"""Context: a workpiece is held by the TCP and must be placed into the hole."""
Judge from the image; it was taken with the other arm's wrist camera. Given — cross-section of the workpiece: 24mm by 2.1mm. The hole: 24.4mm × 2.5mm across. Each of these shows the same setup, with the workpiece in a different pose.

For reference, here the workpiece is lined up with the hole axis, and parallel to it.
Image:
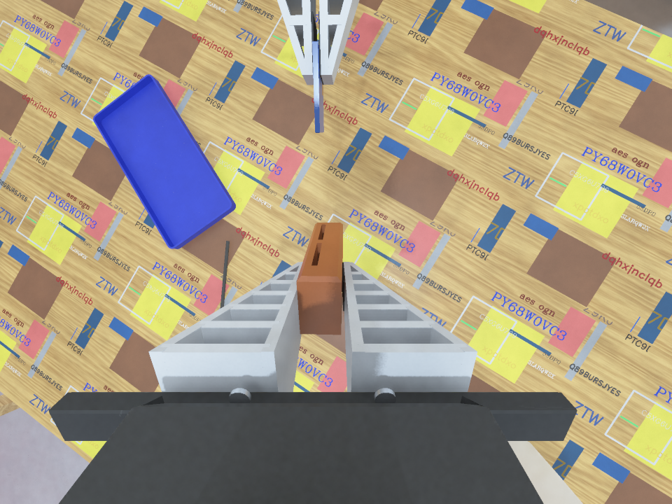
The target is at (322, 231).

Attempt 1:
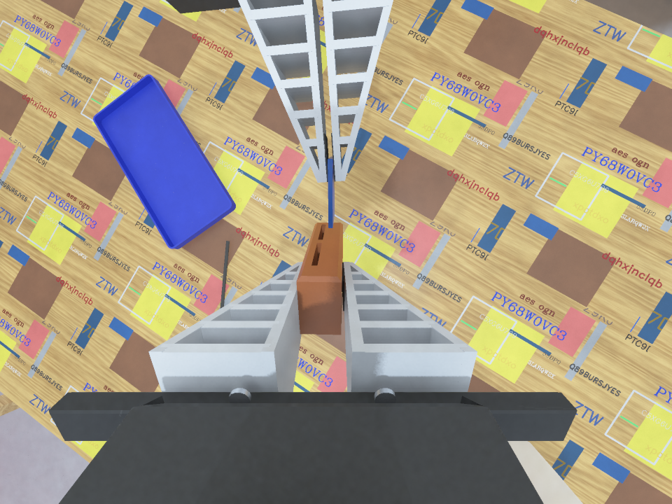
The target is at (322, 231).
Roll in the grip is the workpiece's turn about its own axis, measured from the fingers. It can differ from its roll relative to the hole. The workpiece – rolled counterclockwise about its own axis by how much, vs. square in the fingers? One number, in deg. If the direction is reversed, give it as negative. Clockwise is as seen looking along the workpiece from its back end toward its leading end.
0

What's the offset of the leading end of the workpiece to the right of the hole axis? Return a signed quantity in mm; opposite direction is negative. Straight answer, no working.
5.2

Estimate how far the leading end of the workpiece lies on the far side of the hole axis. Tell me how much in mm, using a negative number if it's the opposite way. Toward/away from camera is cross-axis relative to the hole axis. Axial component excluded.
-2.1
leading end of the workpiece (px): (331, 221)

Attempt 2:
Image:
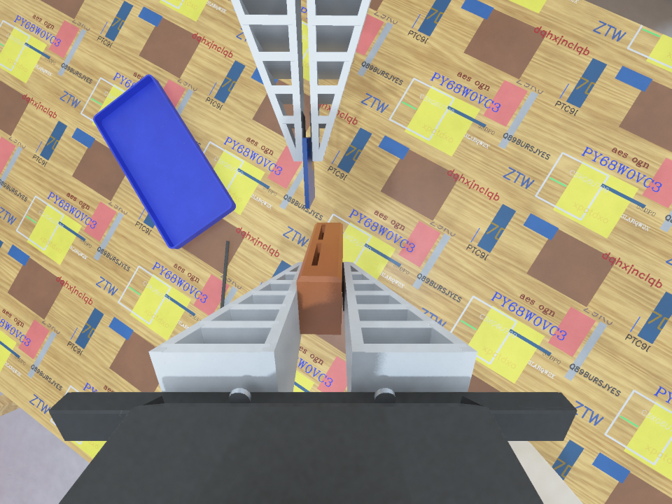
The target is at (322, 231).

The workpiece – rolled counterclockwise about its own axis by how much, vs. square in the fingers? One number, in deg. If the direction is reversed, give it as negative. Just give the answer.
-4

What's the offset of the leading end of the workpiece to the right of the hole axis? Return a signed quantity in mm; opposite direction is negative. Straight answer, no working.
-5.7

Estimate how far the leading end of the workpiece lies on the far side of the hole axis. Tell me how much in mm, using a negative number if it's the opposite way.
3.6
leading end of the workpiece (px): (310, 202)

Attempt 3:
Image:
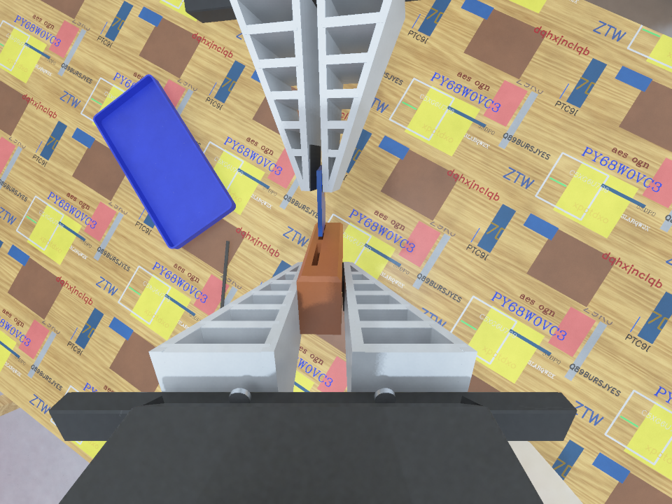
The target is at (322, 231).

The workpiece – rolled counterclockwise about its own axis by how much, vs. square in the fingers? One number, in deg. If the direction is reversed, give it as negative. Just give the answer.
13

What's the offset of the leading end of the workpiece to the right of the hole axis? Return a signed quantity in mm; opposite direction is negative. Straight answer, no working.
0.0

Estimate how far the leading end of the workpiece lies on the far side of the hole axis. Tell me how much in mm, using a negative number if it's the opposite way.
0.0
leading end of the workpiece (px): (322, 228)

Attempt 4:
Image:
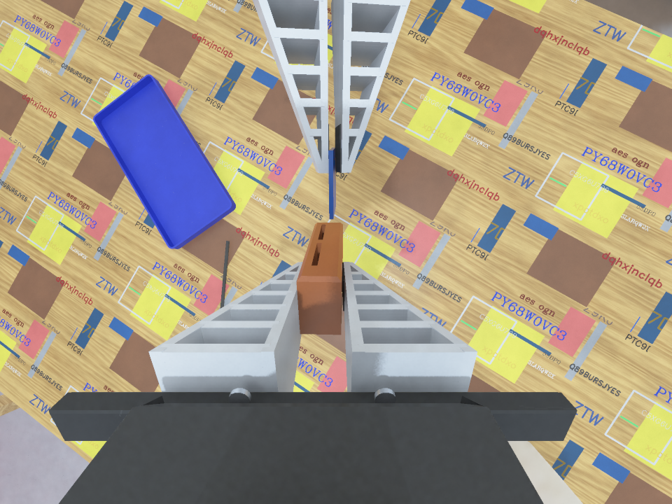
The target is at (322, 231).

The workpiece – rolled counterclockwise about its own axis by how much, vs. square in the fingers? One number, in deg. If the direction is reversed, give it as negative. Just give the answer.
-12

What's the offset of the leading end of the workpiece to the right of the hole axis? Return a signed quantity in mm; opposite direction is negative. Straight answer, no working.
5.9

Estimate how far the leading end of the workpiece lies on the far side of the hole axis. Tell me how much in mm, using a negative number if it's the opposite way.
1.3
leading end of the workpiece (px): (332, 212)

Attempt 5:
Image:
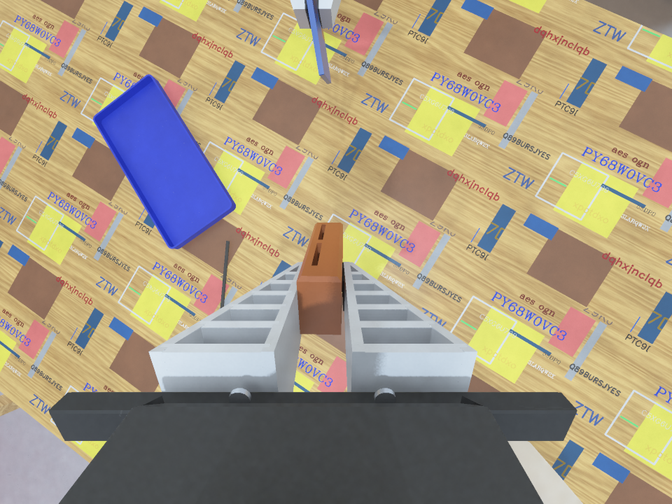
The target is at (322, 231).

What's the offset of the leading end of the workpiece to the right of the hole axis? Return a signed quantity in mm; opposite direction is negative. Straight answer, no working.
3.1

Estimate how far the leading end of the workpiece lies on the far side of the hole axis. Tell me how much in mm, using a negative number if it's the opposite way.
-1.9
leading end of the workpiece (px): (325, 79)

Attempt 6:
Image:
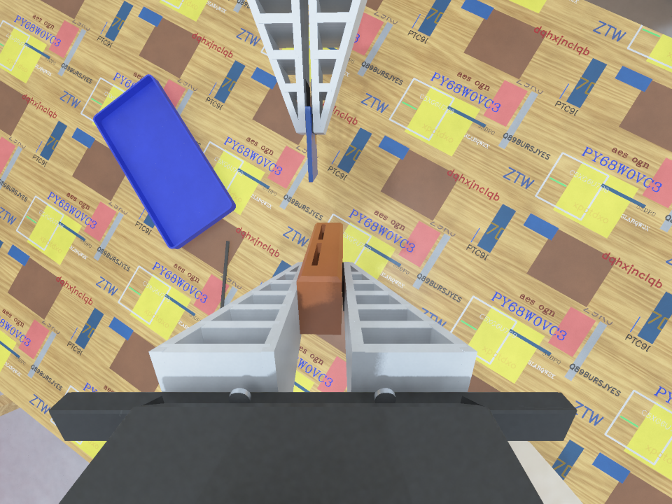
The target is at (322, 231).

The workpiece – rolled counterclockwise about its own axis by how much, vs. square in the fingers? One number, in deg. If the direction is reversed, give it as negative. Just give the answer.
0

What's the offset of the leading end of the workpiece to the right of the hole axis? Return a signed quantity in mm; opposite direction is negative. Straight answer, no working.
-3.8

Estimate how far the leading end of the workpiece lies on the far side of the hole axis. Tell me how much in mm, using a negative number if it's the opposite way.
4.2
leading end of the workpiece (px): (313, 178)

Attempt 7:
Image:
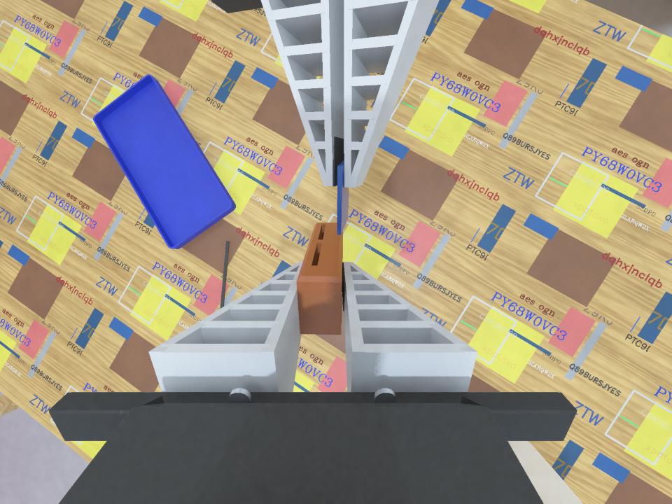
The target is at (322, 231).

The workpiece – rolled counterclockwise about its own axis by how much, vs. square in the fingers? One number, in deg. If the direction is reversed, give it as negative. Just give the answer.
9

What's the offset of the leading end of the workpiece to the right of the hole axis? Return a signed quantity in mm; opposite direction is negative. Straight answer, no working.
11.0

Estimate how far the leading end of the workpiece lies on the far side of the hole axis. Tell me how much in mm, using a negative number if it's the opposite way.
-5.6
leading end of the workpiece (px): (342, 226)
